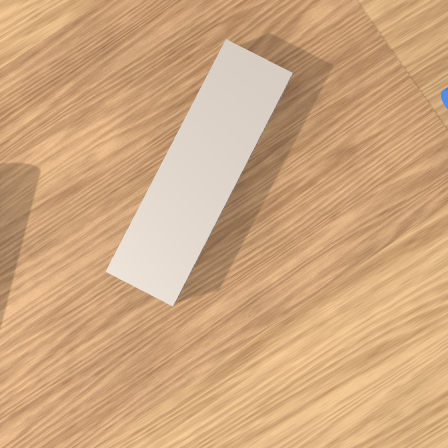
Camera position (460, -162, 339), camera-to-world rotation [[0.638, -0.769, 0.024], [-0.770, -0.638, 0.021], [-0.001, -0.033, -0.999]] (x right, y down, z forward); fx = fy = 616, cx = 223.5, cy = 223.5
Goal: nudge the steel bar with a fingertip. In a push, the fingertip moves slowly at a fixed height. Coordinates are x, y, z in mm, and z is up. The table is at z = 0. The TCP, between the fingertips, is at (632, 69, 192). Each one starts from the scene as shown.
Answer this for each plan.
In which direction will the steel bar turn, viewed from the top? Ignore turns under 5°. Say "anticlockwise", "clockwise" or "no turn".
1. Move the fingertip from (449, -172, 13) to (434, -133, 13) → clockwise
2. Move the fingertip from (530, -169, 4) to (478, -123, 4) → anticlockwise
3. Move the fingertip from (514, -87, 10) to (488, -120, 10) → clockwise
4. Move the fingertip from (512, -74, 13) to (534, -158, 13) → clockwise
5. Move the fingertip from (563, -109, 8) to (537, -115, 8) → no turn
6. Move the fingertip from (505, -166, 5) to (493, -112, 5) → anticlockwise
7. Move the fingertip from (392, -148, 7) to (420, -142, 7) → no turn
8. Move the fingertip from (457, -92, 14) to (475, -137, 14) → anticlockwise
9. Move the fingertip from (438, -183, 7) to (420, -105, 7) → clockwise
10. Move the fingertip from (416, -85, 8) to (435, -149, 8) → anticlockwise
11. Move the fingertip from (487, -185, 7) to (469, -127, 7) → clockwise
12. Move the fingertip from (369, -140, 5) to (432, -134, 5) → no turn
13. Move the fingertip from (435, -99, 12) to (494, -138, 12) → anticlockwise
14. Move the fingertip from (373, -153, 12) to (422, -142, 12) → no turn
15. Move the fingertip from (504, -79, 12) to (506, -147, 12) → clockwise
